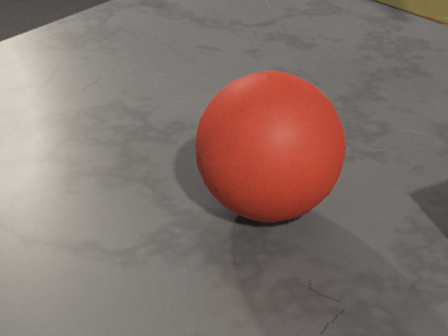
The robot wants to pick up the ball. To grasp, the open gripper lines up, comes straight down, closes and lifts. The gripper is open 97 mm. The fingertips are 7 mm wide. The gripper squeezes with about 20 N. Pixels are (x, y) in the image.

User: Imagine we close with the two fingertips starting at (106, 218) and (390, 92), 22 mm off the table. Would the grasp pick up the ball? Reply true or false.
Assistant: true
